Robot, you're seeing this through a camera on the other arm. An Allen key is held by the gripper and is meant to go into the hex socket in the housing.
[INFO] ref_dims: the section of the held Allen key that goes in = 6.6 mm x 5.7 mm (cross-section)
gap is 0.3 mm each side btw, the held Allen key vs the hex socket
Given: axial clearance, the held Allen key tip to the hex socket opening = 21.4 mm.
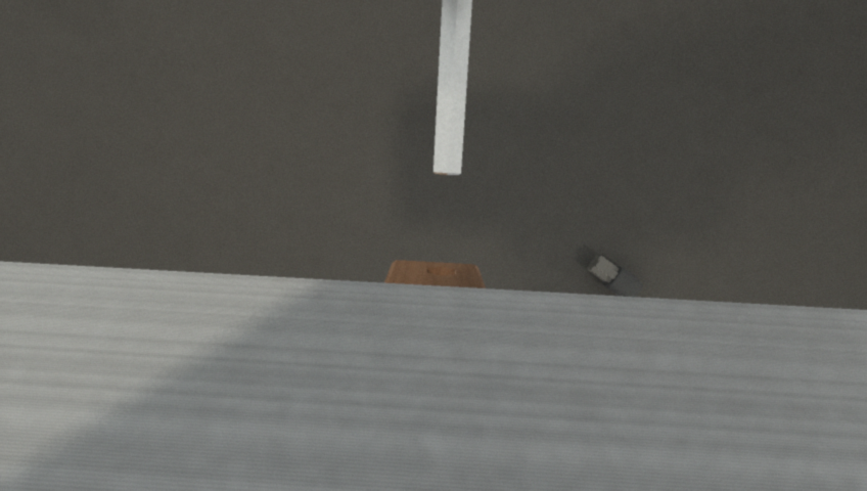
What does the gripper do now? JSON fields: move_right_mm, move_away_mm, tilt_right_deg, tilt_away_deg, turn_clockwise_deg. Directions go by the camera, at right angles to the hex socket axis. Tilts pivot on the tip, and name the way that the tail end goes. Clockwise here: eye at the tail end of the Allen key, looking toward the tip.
{"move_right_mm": 0.0, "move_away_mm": 0.0, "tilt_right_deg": 0, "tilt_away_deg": 0, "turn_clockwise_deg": 0}
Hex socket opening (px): (441, 271)
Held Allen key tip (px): (446, 174)
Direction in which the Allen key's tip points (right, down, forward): [-0.05, 0.98, 0.21]
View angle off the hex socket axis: 74°
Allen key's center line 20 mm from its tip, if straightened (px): (452, 74)
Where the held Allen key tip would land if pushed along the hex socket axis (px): (441, 271)
